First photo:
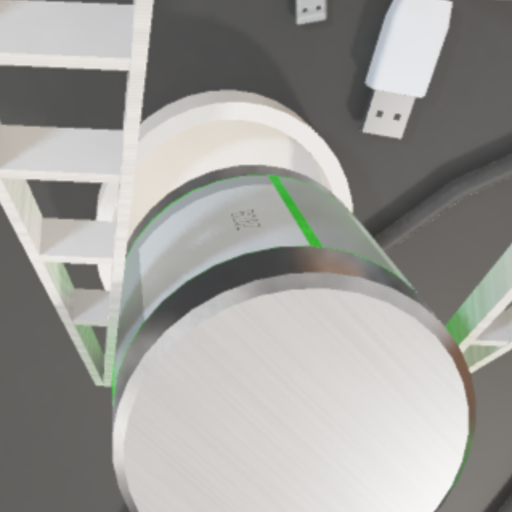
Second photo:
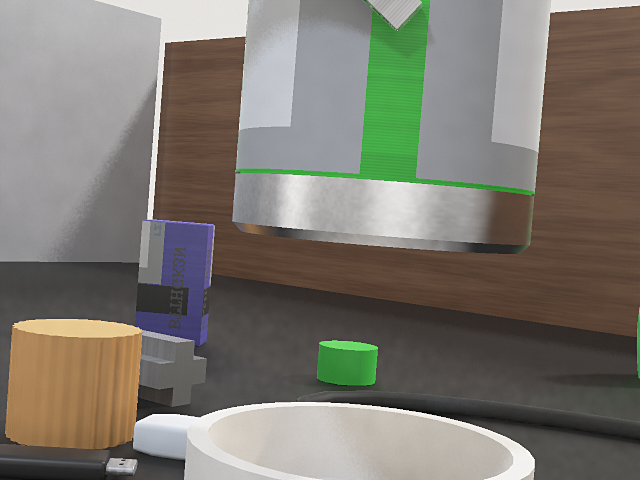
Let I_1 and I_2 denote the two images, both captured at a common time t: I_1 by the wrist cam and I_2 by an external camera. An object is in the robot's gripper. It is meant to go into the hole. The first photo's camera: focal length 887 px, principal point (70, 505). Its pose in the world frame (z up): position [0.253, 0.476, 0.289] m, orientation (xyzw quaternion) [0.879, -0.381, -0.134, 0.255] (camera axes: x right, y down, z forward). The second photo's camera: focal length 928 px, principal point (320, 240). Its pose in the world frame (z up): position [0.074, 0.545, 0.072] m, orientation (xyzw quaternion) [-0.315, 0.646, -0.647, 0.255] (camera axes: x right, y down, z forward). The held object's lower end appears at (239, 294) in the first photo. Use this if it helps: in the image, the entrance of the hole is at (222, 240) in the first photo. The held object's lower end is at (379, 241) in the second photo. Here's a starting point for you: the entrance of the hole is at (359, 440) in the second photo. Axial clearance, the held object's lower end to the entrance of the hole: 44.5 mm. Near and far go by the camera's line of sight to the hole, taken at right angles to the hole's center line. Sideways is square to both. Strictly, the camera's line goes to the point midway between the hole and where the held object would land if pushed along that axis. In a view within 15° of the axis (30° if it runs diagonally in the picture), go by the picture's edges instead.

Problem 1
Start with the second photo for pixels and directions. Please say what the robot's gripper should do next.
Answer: It's lined up and straight, so slide it straight in.
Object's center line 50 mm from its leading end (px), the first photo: (267, 376)
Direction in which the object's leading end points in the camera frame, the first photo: [0.04, -0.55, 0.83]
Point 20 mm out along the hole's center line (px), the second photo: (366, 351)
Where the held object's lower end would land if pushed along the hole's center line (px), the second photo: (363, 440)
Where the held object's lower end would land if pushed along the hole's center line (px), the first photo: (222, 242)

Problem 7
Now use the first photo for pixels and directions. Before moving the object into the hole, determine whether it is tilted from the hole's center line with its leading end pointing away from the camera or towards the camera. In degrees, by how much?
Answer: 0°
